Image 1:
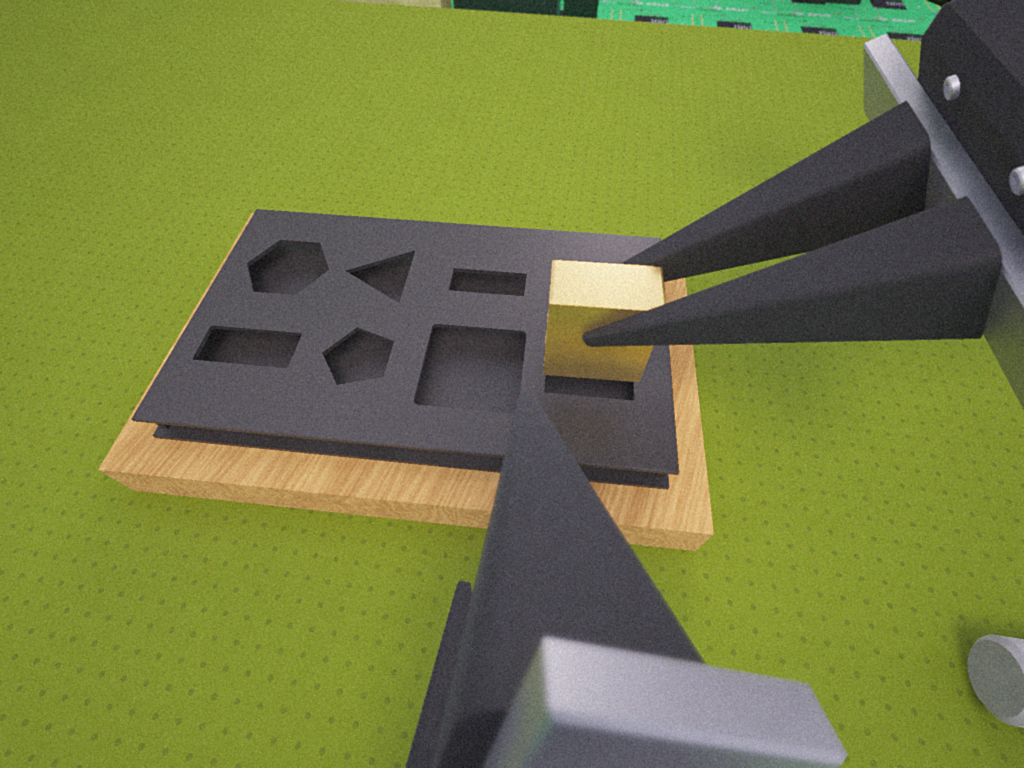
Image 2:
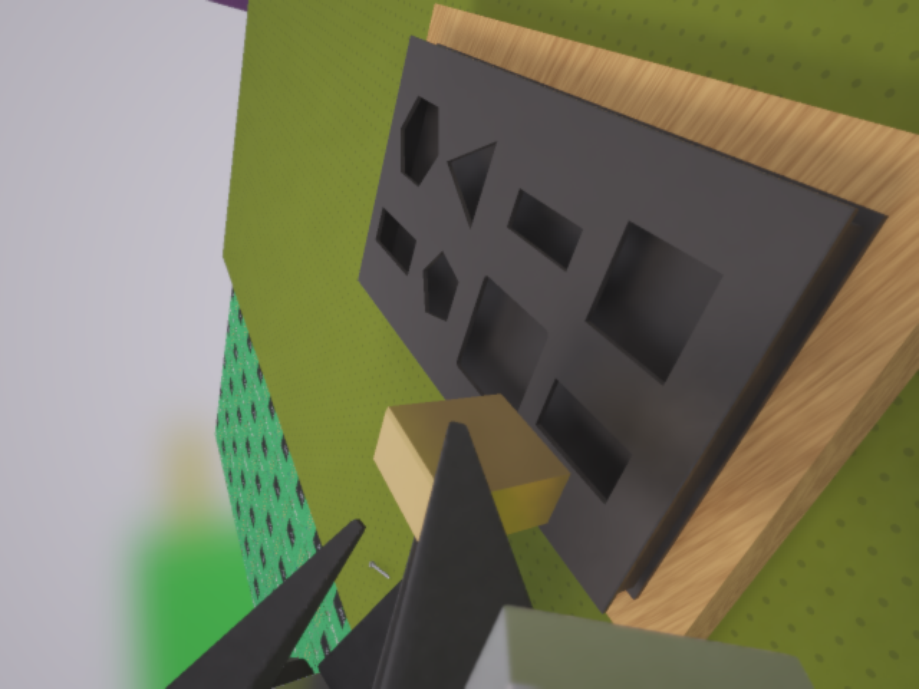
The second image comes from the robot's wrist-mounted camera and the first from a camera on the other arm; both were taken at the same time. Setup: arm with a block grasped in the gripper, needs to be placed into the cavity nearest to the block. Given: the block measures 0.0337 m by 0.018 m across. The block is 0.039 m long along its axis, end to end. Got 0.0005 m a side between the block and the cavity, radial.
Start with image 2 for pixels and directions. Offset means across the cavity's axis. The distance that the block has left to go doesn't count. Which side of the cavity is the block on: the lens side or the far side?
the far side
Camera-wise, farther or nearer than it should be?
Farther
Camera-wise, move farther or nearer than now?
Nearer
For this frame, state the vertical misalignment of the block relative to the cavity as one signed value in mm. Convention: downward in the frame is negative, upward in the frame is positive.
-2 mm
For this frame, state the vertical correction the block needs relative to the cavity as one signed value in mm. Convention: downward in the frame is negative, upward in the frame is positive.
+2 mm
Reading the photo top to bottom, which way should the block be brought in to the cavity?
Toward the top
